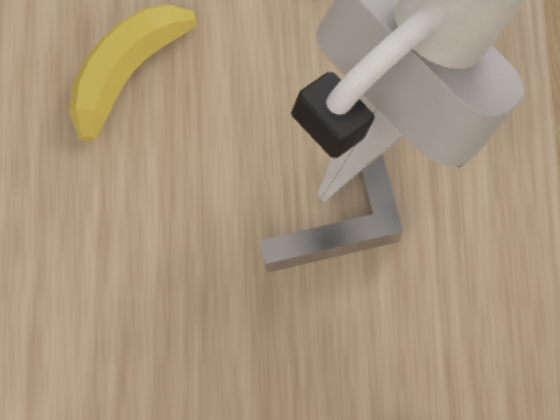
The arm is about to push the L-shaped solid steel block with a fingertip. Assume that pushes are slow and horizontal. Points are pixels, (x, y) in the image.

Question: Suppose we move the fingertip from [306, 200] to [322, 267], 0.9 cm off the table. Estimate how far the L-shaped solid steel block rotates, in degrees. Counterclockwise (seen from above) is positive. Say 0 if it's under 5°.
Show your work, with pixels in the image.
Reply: In the image, it goes mostly down.
The center of mass is at [348, 212].
The push's line passes left of the center of mass.
Pushing down, left of the center of mass, turns it counterclockwise.
Answer: 19
